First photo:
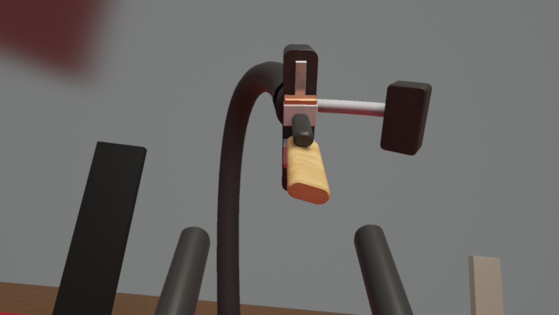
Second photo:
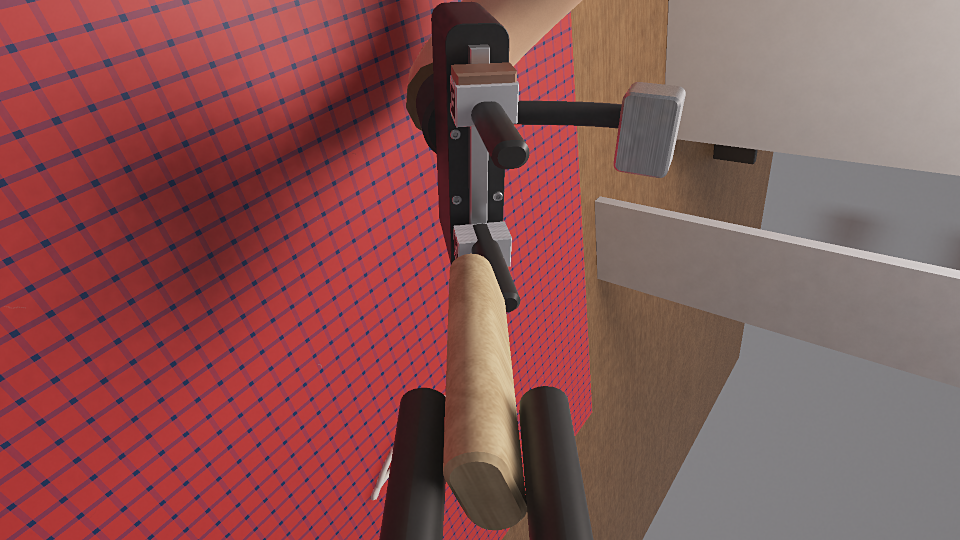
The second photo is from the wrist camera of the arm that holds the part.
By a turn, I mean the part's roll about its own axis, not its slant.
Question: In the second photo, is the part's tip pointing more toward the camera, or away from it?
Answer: away

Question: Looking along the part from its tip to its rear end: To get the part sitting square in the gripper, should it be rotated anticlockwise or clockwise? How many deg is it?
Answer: anticlockwise, 18 degrees

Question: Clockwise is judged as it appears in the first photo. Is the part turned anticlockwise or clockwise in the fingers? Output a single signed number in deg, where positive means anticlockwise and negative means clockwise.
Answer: -18

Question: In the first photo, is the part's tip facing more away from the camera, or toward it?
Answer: toward
